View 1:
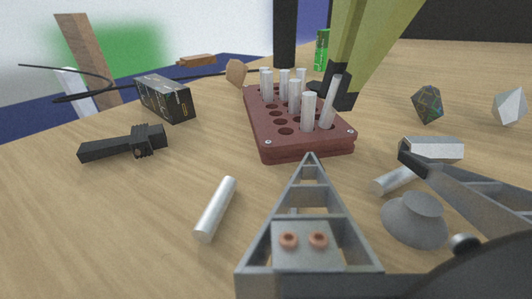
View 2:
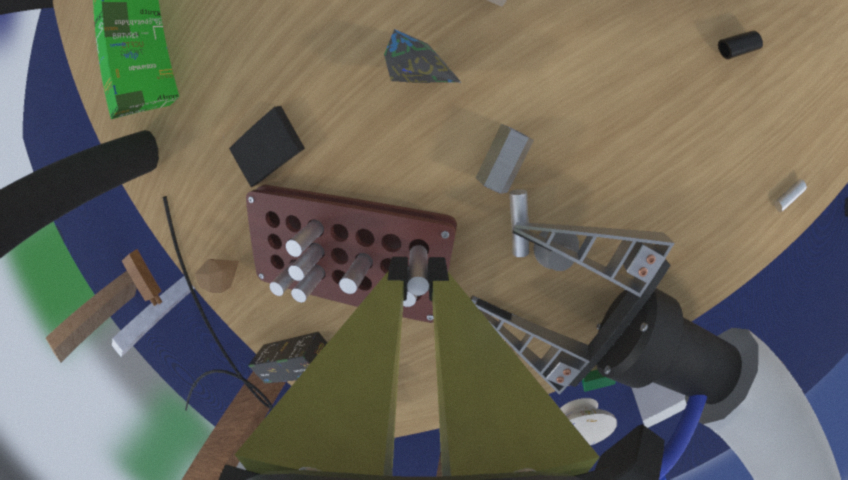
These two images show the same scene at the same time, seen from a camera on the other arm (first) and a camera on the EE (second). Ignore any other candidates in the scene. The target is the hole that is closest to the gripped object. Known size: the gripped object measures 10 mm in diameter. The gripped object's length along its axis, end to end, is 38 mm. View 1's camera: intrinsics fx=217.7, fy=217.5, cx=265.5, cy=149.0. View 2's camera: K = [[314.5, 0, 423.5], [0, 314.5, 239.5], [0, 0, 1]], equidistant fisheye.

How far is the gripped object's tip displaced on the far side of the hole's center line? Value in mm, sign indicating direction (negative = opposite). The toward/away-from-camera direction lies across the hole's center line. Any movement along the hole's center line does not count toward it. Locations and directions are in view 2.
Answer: +2.5

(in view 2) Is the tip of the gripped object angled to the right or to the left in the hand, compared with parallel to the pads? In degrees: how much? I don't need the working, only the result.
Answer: 0 deg

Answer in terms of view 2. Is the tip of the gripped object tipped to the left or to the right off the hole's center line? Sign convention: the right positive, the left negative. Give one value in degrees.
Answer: -8

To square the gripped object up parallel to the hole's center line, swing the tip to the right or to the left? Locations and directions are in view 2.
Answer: Right

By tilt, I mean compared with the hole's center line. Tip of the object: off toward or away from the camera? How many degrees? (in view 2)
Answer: Away, 8°

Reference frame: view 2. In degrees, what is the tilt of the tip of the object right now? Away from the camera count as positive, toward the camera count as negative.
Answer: +8°
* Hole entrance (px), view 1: [327, 126]
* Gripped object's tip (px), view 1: [324, 125]
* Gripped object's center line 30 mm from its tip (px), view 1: [336, 88]
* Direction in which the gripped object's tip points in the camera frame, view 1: [-0.11, 0.74, 0.66]
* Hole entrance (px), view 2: [418, 248]
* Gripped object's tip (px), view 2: [418, 253]
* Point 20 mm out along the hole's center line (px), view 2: [412, 266]
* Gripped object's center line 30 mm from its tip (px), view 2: [418, 277]
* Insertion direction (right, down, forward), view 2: [0.16, -0.44, 0.88]
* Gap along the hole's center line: 1.1 mm
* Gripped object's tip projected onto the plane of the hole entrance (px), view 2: [418, 252]
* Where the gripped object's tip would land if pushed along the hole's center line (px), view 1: [324, 126]
